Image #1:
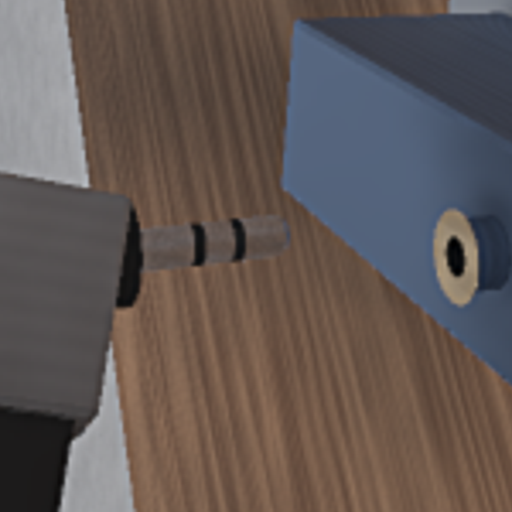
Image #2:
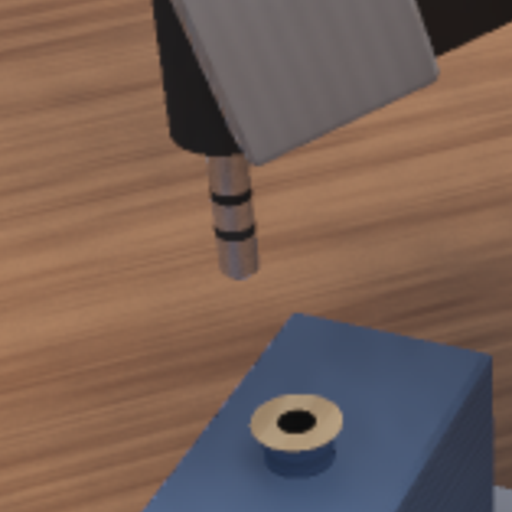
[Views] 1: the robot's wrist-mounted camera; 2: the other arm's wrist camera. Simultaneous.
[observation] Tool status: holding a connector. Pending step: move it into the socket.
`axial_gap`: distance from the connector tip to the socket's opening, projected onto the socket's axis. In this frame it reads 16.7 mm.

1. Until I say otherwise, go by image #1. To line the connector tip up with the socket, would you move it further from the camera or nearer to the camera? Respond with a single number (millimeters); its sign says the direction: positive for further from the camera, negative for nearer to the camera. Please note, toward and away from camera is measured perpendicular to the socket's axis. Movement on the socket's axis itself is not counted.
0
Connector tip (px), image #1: (284, 234)
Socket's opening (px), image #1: (456, 256)
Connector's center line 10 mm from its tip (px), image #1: (173, 247)
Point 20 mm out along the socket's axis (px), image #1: (252, 282)
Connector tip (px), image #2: (240, 272)
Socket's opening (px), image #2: (296, 422)
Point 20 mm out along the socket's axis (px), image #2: (278, 238)
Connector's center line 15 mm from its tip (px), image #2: (222, 117)
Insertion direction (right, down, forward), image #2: [-0.01, 0.72, 0.69]
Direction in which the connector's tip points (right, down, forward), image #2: [-0.01, 0.72, 0.69]
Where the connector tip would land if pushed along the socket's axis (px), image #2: (257, 424)
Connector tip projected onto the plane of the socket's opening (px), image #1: (451, 216)
